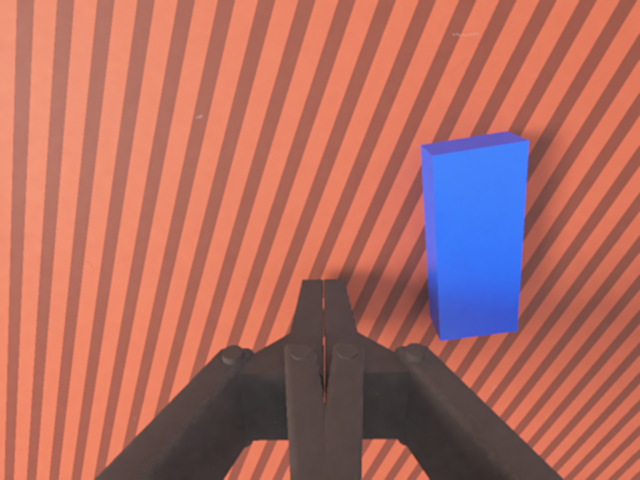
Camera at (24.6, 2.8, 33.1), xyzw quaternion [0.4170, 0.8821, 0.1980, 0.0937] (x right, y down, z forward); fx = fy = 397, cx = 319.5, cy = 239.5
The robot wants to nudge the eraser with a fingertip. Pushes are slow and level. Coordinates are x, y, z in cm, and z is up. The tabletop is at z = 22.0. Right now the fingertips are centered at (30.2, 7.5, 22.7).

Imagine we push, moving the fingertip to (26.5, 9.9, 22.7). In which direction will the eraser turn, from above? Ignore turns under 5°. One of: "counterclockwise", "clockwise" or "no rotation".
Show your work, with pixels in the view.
The push goes from (323, 307) to (462, 272).
In the view, it goes mostly right.
The center of mass is at (471, 242).
The push's line passes below the center of mass.
Pushing right, below the center of mass, turns it counterclockwise.
Answer: counterclockwise

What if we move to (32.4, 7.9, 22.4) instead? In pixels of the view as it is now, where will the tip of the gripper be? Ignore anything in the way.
(292, 351)
